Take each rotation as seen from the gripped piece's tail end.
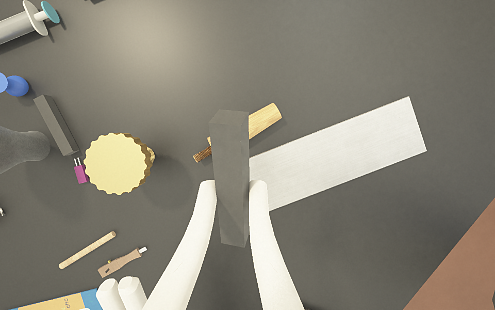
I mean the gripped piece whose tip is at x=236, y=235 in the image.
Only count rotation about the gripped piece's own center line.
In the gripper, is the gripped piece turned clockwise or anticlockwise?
clockwise
